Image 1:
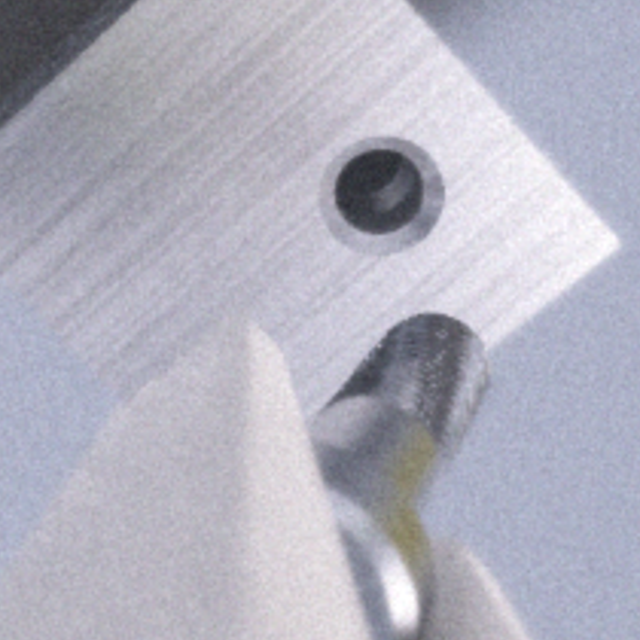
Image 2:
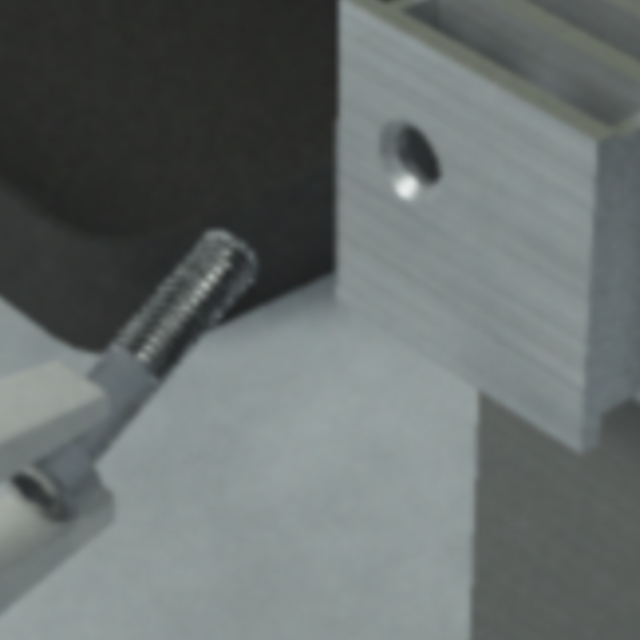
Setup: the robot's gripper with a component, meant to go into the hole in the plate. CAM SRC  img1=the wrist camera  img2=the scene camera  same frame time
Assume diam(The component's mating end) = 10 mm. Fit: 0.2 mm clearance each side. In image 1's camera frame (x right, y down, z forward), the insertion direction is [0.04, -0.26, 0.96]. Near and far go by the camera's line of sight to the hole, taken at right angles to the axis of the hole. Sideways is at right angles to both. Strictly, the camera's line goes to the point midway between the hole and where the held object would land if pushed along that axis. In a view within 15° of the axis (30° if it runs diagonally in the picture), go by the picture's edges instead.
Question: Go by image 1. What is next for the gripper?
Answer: Tilt the component's tail end 15° to the right and 14° further from the camera, pivoting on its tip. Shift the component 2.5 mm to the right and 3.3 mm nearer to the camera. Then push it straight in.
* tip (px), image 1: (434, 365)
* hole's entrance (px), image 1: (381, 196)
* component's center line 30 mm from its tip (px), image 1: (355, 483)
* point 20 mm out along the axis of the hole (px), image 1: (409, 250)
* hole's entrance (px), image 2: (410, 161)
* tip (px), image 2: (232, 253)
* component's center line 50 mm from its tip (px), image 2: (31, 489)
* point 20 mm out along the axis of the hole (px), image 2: (315, 208)
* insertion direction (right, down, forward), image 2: [0.75, -0.36, 0.55]
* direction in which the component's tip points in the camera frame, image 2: [0.58, -0.67, 0.47]
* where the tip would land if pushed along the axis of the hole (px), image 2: (425, 156)
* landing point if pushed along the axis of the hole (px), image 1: (373, 230)
